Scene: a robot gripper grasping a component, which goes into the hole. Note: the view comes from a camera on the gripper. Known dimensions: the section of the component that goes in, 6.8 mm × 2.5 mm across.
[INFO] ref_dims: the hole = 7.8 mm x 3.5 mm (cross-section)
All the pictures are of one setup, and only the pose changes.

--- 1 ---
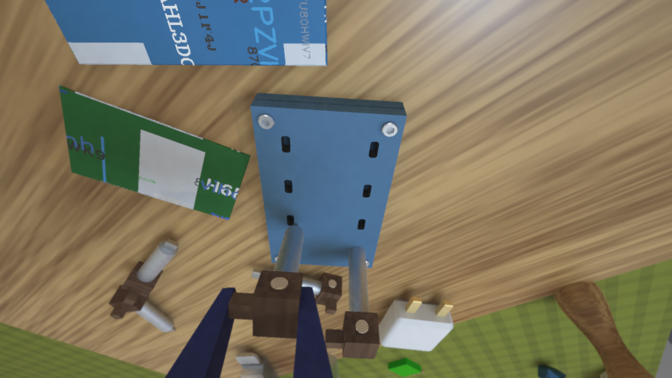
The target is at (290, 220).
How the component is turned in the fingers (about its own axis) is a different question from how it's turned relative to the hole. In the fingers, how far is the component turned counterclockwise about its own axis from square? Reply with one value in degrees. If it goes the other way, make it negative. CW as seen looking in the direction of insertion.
-5
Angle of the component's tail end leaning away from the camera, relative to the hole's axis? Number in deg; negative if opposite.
-20
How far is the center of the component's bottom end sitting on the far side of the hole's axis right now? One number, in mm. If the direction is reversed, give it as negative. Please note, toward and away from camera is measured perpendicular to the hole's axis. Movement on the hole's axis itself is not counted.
0.3
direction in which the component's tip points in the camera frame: [-0.01, -0.36, 0.93]

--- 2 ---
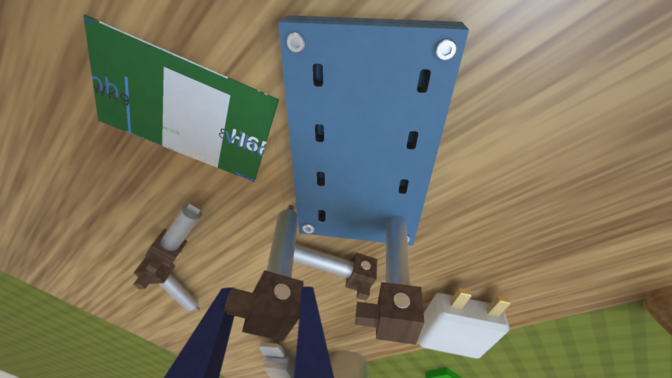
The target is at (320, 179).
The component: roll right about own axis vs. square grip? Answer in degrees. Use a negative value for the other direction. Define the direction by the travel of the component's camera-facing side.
25
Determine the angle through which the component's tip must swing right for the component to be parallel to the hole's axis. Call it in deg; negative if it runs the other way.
8
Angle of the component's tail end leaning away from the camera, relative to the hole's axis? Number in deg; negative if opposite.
-7
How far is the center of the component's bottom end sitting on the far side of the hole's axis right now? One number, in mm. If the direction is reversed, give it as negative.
21.7
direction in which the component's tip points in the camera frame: [-0.03, -0.57, 0.82]

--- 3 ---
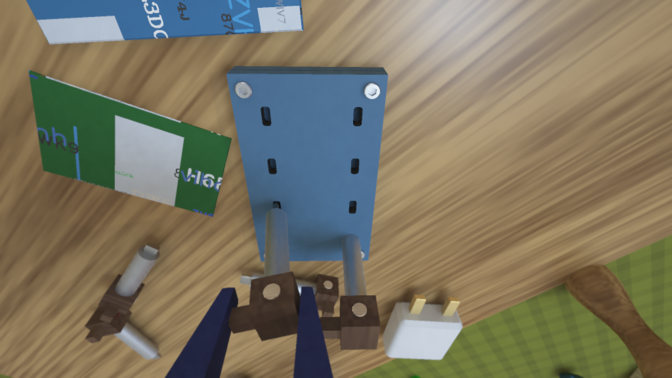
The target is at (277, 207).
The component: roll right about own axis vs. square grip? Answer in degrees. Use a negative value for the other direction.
-7
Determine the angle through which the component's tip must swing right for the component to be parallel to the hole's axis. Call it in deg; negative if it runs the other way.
8
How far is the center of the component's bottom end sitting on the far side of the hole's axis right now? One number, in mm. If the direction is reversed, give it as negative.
0.0
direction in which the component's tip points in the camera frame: [-0.16, -0.59, 0.79]

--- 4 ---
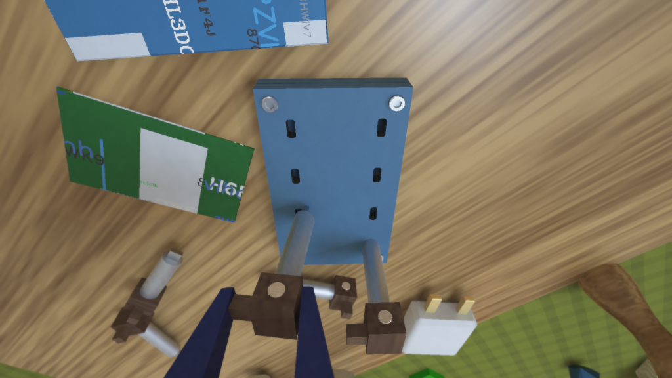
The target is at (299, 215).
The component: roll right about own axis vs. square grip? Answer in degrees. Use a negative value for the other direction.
0
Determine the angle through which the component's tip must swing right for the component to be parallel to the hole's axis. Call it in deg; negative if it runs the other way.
-8
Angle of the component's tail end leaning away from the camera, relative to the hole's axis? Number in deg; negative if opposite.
-1
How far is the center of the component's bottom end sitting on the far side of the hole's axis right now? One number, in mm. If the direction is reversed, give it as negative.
-3.1
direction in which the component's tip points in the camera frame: [0.11, -0.56, 0.82]

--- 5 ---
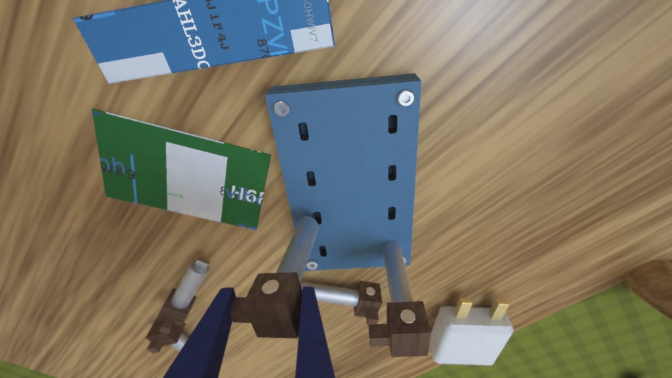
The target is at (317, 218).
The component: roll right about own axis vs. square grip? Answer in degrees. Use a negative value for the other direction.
-11
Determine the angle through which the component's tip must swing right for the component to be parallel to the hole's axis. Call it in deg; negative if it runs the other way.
-9
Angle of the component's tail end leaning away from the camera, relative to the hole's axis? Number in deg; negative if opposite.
-3
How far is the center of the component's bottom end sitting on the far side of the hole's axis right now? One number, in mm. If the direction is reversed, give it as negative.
-0.4
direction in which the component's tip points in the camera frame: [0.16, -0.48, 0.86]

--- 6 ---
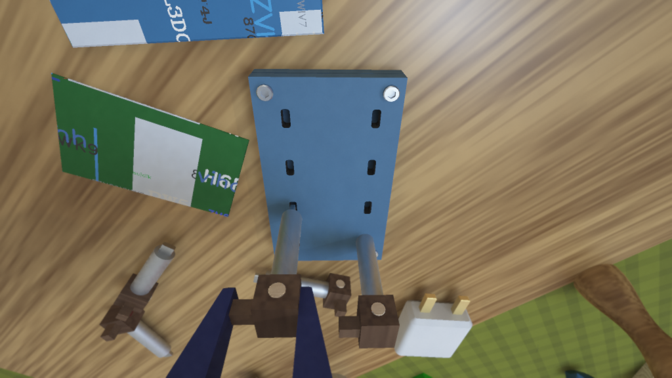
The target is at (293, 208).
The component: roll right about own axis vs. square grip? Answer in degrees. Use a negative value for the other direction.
0
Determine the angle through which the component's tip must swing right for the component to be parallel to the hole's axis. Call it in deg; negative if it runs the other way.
0
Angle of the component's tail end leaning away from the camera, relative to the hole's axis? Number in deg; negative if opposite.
0
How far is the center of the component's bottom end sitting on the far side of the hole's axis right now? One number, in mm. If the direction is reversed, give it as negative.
0.0
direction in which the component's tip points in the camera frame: [-0.03, -0.57, 0.82]

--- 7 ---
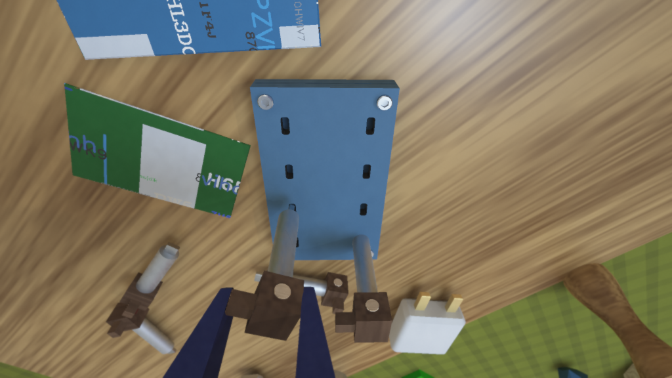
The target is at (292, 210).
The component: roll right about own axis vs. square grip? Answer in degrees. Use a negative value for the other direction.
22
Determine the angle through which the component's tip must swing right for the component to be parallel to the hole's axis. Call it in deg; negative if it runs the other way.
0
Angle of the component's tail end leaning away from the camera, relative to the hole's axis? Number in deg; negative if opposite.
0
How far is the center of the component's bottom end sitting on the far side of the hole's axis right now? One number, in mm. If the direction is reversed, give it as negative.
-5.1
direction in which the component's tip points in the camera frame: [-0.03, -0.57, 0.82]

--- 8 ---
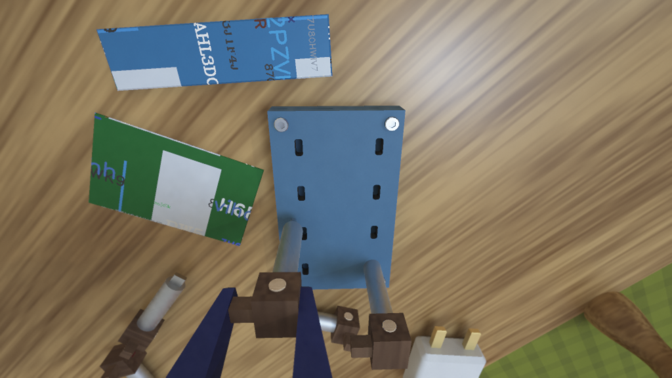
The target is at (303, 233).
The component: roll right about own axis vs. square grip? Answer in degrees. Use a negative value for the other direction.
0
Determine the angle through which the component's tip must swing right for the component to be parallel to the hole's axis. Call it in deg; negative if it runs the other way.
0
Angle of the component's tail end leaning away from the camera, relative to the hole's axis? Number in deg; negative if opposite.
0
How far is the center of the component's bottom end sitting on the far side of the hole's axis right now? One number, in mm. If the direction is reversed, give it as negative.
-6.1
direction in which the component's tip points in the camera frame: [-0.03, -0.42, 0.91]
